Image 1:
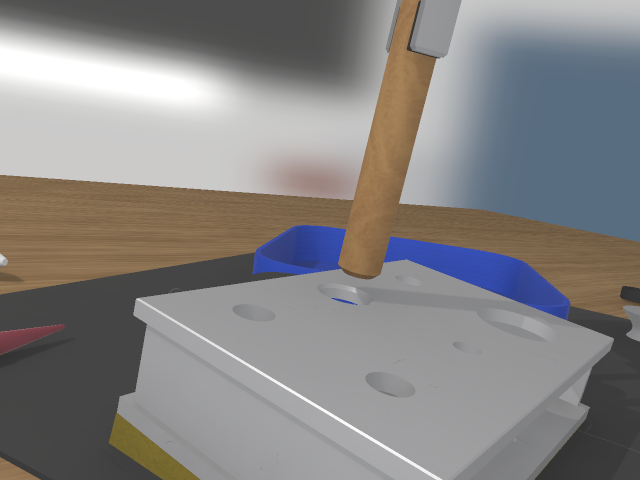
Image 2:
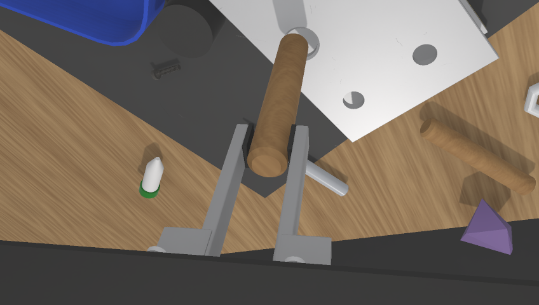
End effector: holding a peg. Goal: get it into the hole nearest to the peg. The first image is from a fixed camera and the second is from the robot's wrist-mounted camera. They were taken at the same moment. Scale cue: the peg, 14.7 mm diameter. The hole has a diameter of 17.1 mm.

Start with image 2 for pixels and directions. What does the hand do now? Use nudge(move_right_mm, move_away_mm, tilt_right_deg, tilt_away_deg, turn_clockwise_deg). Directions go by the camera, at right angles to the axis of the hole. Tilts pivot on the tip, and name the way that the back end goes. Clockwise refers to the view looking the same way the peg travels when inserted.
nudge(3.2, 2.6, 0, 0, 0)
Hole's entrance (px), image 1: (345, 293)
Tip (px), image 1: (358, 273)
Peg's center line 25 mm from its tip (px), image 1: (375, 202)
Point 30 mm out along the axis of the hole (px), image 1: (367, 207)
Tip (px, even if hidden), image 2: (294, 44)
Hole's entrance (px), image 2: (300, 44)
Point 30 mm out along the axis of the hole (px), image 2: (294, 74)
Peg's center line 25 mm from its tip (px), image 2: (288, 70)
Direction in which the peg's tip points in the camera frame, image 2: [0.15, -0.66, 0.73]
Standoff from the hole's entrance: 6.8 mm
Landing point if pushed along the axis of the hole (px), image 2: (295, 38)
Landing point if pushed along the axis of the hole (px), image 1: (353, 292)

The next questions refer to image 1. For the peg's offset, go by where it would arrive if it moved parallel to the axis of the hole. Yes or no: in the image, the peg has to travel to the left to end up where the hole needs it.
Yes
